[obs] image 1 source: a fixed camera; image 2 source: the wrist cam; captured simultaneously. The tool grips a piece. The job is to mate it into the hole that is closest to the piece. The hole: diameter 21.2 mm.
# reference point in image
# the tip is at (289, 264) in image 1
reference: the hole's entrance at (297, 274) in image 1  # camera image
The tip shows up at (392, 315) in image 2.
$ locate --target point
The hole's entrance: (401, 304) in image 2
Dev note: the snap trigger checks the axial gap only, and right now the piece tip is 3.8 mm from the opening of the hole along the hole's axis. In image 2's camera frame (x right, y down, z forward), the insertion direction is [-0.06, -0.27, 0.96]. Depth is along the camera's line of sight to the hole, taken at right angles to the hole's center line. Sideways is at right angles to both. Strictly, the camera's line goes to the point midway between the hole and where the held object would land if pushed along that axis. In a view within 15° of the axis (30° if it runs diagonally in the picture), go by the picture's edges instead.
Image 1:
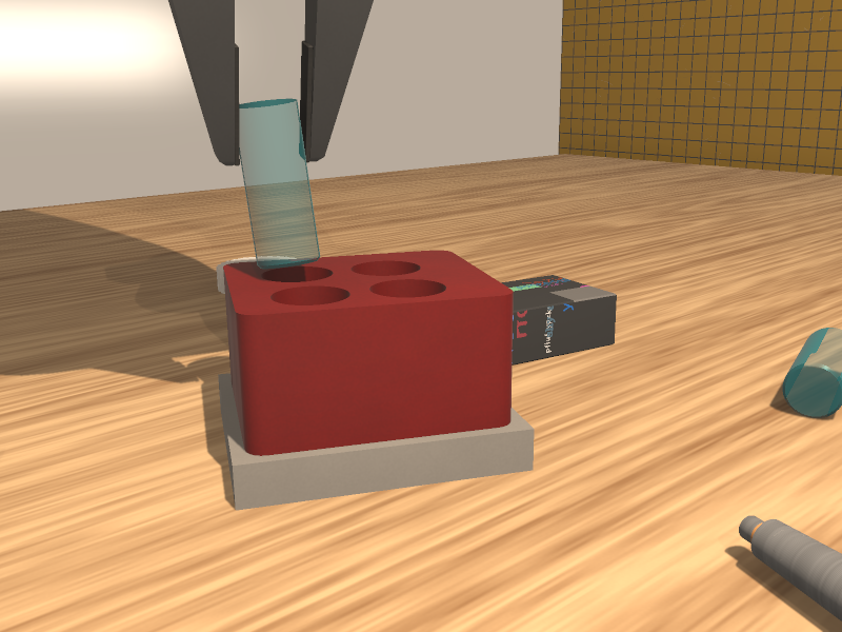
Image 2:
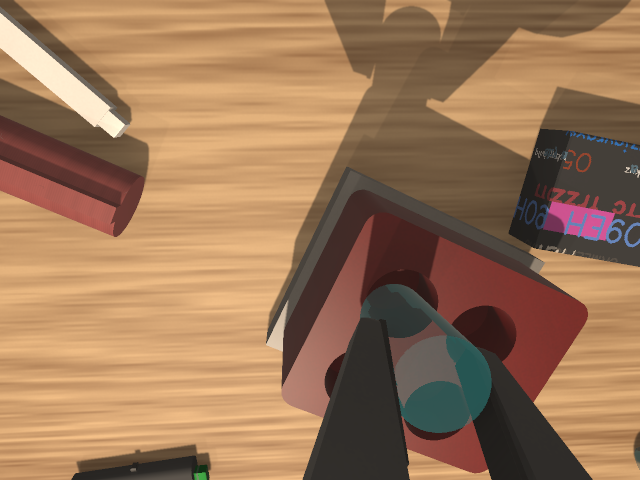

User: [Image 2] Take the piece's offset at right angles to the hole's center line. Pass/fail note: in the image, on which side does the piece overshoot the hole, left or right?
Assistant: Left

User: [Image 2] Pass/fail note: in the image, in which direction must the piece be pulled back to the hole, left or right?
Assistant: Right

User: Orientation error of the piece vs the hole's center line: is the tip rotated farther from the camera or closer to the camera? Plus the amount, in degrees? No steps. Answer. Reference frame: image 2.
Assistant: 9 deg farther

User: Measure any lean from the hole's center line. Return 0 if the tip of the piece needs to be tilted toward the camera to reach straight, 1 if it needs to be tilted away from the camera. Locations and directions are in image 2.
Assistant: 0
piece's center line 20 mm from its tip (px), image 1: (278, 195)
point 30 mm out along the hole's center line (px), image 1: (292, 172)
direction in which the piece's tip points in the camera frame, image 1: [0.13, 0.98, 0.15]
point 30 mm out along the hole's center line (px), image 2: (432, 358)
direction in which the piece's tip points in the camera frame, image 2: [-0.04, -0.11, 0.99]
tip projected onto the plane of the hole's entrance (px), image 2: (389, 309)
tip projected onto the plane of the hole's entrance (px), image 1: (290, 276)

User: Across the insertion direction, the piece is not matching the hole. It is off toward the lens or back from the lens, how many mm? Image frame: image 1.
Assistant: Toward the lens, 3.2 mm.

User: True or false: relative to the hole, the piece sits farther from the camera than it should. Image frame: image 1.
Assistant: False
